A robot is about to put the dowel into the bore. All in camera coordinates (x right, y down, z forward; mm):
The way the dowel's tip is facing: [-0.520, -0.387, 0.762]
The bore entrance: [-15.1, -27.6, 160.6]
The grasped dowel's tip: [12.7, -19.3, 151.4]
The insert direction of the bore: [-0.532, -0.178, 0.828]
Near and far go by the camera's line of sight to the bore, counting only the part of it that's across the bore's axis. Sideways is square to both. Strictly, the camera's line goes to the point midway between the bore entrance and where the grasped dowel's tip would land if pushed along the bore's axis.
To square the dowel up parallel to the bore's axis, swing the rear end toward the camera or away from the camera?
Toward

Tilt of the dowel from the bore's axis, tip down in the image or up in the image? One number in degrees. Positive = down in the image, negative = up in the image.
-13

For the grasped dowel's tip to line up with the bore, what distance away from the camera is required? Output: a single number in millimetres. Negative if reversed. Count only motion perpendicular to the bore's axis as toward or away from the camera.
-18.4

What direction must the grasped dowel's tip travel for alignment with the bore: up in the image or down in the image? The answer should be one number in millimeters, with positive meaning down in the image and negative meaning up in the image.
-4.1
